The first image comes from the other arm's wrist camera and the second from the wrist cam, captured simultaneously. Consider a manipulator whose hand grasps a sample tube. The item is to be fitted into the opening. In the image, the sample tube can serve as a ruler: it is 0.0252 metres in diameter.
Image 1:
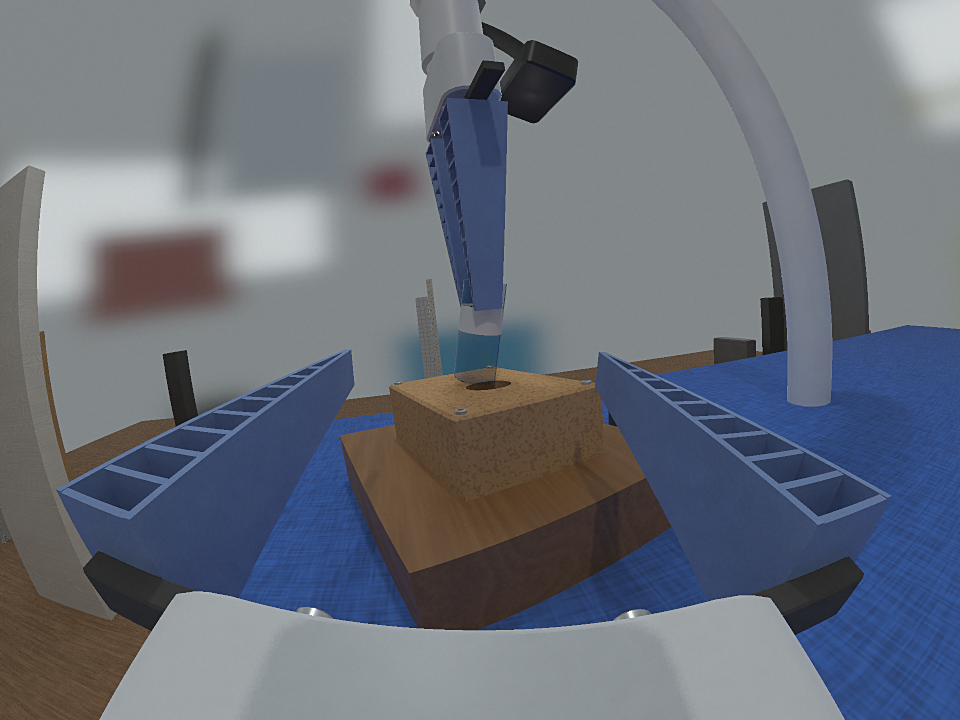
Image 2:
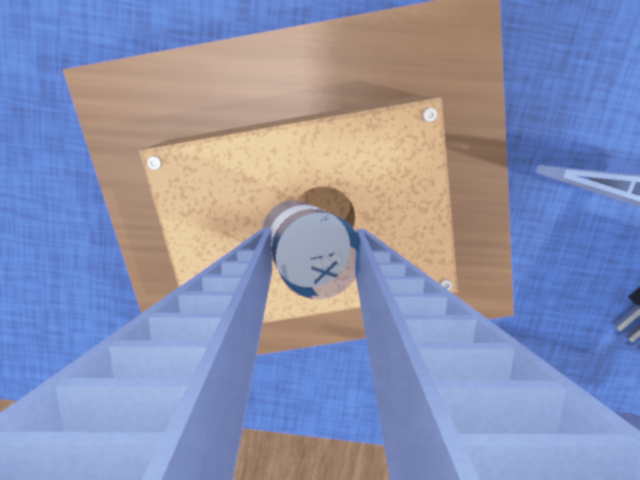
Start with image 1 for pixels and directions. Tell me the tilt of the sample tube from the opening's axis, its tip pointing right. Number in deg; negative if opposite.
-12

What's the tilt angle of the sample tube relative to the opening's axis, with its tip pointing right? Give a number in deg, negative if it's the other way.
-12

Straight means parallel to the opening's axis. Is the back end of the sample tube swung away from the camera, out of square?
No

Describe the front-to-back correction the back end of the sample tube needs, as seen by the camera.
Leaning away from the camera

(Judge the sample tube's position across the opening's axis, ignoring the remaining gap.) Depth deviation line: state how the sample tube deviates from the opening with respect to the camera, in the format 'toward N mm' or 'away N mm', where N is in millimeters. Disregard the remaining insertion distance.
away 10.5 mm

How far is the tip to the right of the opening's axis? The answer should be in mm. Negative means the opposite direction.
-7.8

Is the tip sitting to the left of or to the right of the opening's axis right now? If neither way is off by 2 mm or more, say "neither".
Left
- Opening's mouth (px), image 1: (488, 385)
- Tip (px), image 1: (474, 378)
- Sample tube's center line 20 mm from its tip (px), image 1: (478, 346)
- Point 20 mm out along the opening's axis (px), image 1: (484, 351)
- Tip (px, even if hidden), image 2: (293, 231)
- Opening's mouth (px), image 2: (322, 218)
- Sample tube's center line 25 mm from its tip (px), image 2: (302, 239)
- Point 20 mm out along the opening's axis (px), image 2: (323, 232)
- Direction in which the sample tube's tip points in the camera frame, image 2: [-0.19, -0.14, 0.97]
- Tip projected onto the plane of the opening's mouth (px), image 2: (293, 228)
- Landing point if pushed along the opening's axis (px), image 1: (475, 383)
